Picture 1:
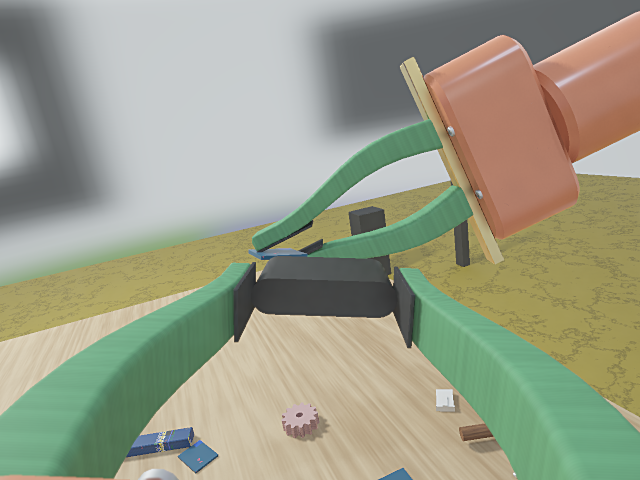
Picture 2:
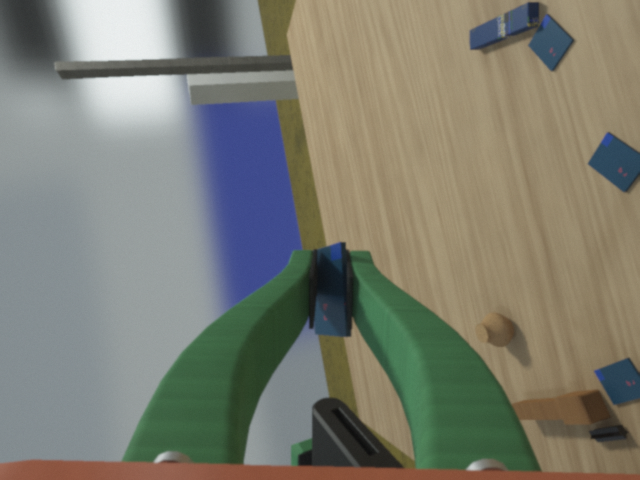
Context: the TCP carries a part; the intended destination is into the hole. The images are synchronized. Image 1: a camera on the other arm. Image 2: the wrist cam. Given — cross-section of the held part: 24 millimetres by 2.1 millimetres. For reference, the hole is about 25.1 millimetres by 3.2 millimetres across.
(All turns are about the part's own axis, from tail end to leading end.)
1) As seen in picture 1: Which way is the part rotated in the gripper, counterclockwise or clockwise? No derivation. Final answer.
Clockwise
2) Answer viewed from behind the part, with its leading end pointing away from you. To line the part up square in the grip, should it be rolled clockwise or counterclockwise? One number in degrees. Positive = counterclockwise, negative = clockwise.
-28
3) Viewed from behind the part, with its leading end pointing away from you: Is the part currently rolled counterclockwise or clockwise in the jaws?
Counterclockwise
